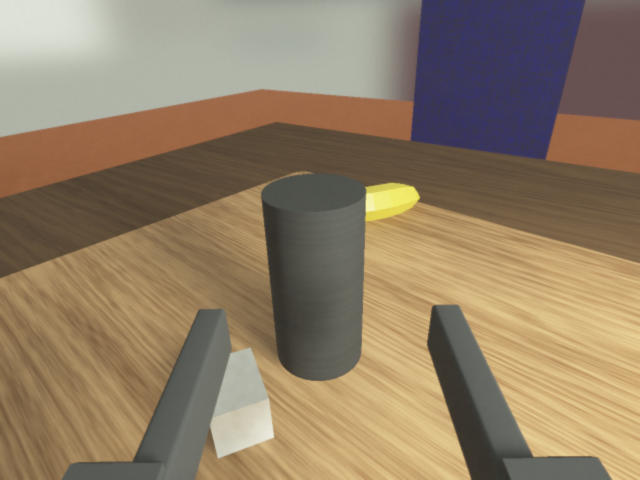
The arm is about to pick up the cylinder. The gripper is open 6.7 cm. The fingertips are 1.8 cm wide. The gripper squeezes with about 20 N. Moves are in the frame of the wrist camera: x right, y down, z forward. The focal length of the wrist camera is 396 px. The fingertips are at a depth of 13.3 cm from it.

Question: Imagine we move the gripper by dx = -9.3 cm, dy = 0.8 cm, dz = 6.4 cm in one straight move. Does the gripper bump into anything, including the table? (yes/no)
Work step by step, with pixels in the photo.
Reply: Path of the gripper's tip: [328, 327] to [139, 315]
Height above the table: 7.7 cm to 4.2 cm
Nothing is in the way.
Answer: no

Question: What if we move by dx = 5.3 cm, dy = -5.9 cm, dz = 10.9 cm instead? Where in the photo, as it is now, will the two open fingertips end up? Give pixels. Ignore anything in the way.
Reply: [357, 192] and [467, 190]

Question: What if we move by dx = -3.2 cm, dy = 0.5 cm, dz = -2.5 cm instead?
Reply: [89, 368] and [335, 364]

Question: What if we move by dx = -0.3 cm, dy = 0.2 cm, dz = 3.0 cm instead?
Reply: [238, 318] and [401, 315]

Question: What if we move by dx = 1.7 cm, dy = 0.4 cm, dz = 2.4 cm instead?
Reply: [284, 327] and [454, 324]

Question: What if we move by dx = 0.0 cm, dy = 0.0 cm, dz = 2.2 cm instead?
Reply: [242, 316] and [413, 313]

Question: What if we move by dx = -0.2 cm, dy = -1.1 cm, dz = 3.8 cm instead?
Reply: [244, 283] and [399, 280]

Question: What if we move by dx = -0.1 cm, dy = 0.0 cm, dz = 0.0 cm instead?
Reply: [226, 329] and [426, 325]

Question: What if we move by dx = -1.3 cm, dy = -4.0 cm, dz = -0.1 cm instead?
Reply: [188, 209] and [389, 204]
